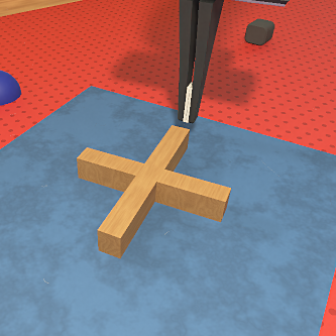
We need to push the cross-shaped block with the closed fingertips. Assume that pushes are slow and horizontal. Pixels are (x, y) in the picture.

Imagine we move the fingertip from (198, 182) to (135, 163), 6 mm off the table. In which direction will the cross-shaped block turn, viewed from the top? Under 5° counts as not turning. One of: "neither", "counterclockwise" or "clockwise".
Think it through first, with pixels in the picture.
In the picture, it goes mostly left.
The center of mass is at (149, 182). Projected to the push's height, it's at (149, 187).
The push's line passes above the center of mass.
Pushing left, above the center of mass, turns it counterclockwise.
Answer: counterclockwise
